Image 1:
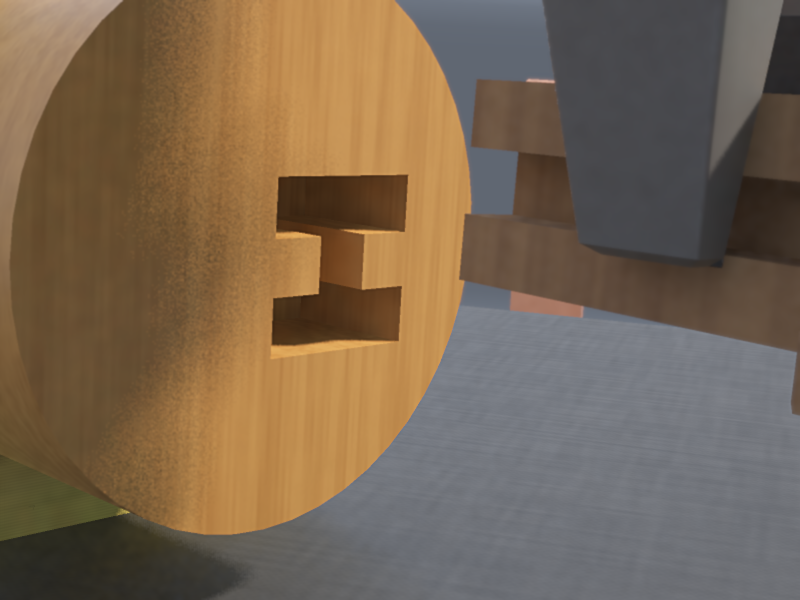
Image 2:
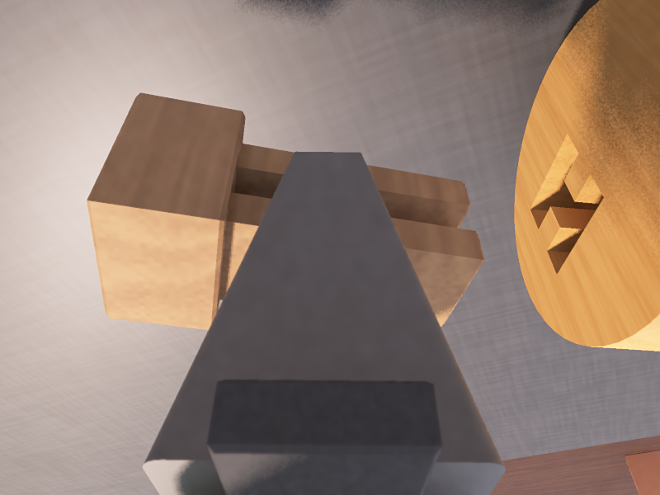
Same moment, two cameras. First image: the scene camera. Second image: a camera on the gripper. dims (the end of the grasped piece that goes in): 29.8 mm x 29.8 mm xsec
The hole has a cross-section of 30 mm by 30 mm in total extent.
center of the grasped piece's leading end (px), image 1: (532, 182)
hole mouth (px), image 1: (341, 263)
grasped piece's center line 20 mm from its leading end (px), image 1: (630, 195)
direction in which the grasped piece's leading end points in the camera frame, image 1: [-0.64, -0.16, 0.75]
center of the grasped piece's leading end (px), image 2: (455, 255)
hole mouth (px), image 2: (562, 204)
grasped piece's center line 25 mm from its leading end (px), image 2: (370, 242)
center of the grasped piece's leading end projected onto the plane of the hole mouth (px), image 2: (567, 264)
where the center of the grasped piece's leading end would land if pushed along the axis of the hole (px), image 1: (382, 164)
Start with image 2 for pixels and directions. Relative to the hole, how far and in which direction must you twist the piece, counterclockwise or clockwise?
Twist it 2° counterclockwise.
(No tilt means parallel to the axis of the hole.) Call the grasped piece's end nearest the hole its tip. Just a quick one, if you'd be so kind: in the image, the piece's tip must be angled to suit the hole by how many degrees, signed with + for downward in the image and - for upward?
-4°
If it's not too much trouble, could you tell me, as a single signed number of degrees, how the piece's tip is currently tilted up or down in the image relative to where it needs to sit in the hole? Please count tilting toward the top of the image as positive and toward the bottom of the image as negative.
-4°
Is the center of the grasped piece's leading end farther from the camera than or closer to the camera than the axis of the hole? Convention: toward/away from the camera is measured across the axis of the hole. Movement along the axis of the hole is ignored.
closer
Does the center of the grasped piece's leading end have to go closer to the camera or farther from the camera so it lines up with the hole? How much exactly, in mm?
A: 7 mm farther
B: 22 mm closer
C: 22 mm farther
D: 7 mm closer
A
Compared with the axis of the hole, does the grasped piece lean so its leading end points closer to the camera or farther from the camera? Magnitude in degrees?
4 deg farther
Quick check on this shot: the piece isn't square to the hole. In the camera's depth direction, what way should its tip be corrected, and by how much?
Toward the camera, 4°
